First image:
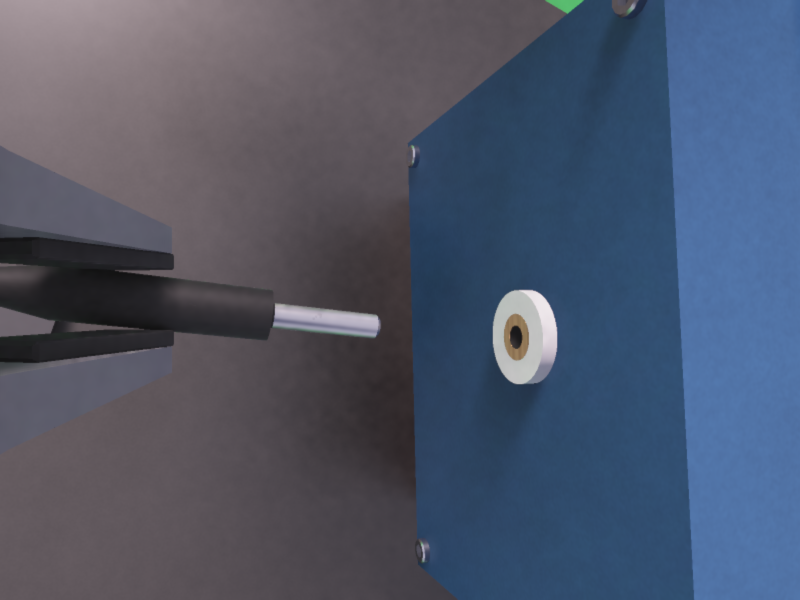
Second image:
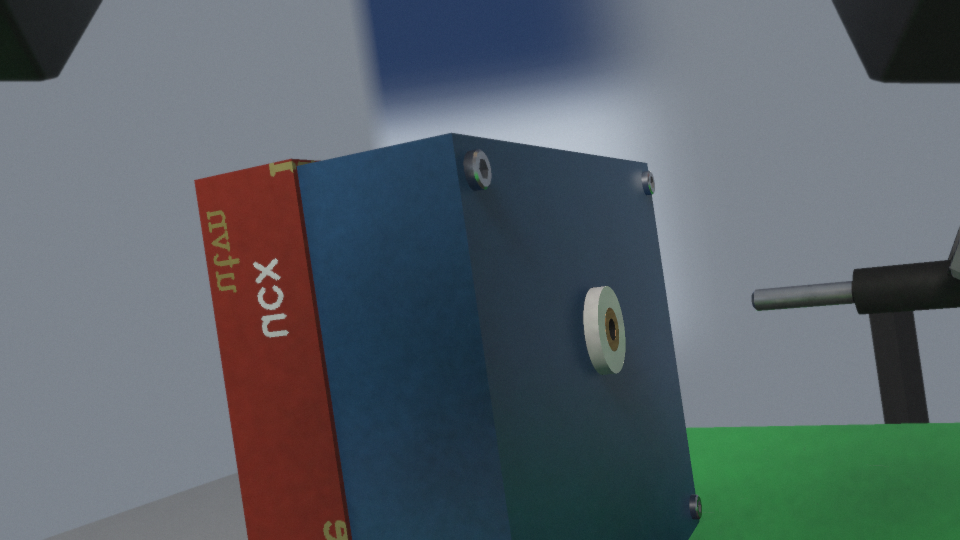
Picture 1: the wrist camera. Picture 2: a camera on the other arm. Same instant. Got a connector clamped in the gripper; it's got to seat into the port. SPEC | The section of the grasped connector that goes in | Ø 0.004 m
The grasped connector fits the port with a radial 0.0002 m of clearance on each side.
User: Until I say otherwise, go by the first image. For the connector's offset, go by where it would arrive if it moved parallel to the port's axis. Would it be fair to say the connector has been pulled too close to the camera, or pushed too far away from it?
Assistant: pulled
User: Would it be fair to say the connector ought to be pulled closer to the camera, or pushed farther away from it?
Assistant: pushed
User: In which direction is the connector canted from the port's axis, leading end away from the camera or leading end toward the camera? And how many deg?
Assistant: toward, 1.2°
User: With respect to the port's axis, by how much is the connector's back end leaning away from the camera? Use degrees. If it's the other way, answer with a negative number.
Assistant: 1.2
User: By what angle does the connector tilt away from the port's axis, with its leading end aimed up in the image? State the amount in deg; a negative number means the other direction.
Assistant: -6.8
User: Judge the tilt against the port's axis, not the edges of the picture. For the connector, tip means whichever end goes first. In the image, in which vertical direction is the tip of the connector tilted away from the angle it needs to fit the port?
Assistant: Down
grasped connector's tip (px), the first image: [377, 327]
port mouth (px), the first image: [516, 337]
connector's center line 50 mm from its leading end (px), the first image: [37, 290]
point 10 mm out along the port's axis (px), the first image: [468, 338]
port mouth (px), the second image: [612, 329]
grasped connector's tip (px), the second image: [753, 300]
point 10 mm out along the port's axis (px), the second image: [661, 324]
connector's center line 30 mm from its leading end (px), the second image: [933, 285]
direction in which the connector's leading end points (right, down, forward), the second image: [-0.85, 0.10, 0.52]
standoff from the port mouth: 28 mm
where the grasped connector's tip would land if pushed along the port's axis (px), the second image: [606, 317]
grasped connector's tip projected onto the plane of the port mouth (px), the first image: [523, 324]
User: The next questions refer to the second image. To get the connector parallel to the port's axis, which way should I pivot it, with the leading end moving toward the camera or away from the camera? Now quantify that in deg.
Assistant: toward, 6.7°
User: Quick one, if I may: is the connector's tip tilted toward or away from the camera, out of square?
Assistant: Away
